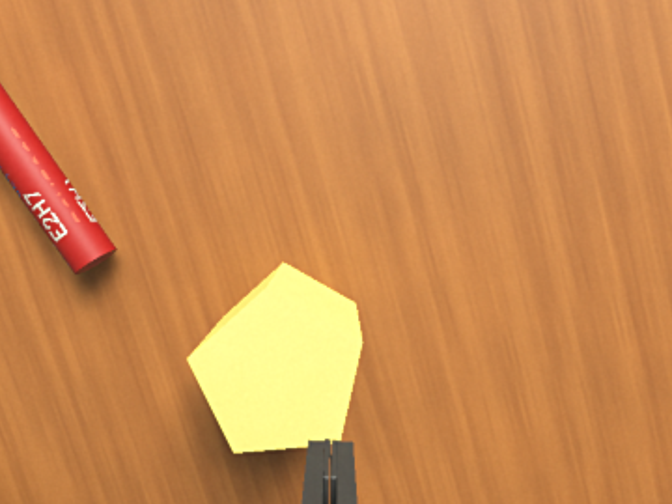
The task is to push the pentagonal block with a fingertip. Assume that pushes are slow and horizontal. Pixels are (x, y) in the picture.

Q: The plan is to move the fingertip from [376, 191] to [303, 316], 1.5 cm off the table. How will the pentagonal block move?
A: It slides along with almost no turn.
